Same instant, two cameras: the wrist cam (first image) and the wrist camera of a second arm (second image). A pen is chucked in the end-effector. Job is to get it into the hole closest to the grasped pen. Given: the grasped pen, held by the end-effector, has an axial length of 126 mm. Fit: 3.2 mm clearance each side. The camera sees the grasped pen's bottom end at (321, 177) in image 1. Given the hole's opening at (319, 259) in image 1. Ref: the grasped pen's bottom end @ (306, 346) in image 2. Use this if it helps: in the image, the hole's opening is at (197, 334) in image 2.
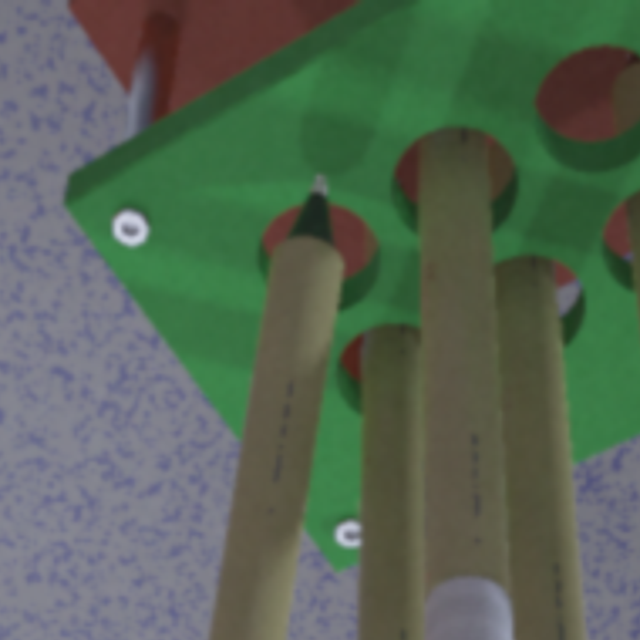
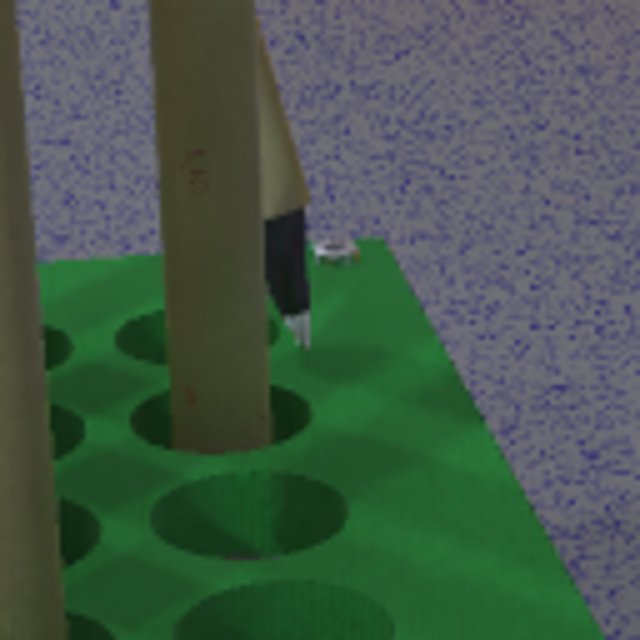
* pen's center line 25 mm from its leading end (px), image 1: (290, 367)
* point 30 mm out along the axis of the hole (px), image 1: (311, 419)
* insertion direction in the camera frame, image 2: [0.01, 0.92, 0.39]
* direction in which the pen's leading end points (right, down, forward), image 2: [0.27, 0.95, 0.18]
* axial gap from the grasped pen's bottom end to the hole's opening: 0.3 mm
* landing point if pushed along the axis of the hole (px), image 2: (306, 349)
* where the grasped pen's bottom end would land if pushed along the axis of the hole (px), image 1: (321, 176)

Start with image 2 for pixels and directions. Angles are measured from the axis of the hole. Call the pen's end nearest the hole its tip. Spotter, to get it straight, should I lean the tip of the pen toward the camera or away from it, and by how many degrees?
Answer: Away from the camera, 14°

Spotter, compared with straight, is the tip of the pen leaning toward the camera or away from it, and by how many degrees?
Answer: Toward the camera, 14°

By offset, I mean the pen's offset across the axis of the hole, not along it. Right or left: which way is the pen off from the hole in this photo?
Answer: It's off to the right.

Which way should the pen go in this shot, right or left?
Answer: It should go left.

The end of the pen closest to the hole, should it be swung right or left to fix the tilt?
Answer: It should be swung left.

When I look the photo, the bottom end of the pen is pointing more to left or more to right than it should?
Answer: right

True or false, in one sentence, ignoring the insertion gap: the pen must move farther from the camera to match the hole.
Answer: True, it must move farther from the camera.

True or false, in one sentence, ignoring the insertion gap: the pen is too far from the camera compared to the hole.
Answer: False, it is not too far from the camera.

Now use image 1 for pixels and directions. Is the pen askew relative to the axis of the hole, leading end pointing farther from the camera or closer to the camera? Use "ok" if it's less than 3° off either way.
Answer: closer

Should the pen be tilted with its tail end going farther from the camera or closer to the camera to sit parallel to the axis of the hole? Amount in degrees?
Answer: 19° closer
